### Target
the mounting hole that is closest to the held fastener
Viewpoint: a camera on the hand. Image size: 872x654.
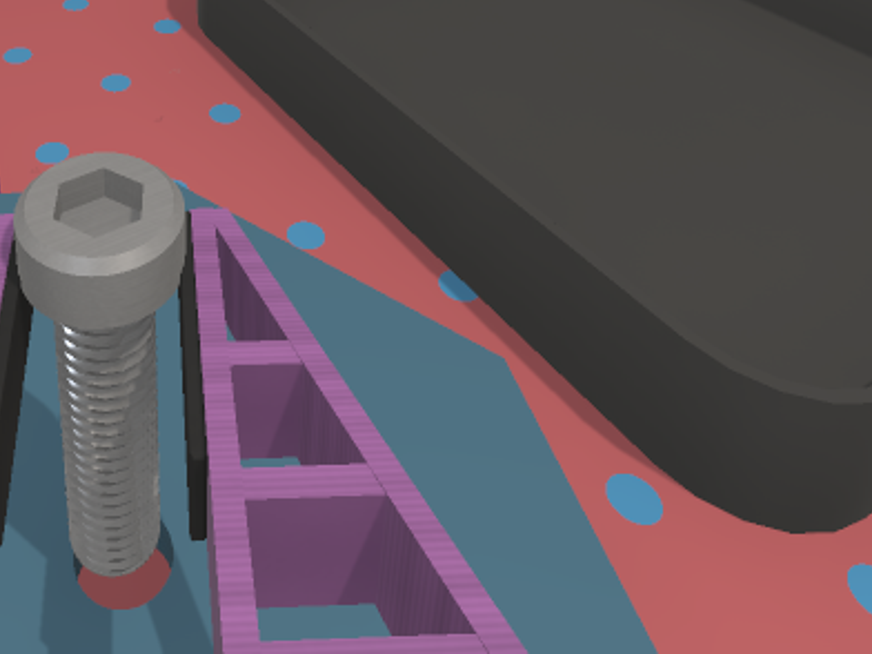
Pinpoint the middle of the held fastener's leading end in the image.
(115, 530)
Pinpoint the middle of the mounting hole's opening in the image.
(123, 554)
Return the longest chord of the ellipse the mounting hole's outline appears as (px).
107 px
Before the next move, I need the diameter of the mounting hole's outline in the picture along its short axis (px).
99 px
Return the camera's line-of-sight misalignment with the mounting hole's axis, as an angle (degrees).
32.5°
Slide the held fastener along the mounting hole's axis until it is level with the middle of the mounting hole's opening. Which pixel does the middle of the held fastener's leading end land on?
(116, 553)
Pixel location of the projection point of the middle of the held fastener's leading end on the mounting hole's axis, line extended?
(122, 531)
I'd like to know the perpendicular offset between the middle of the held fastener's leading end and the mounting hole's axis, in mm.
1.0 mm
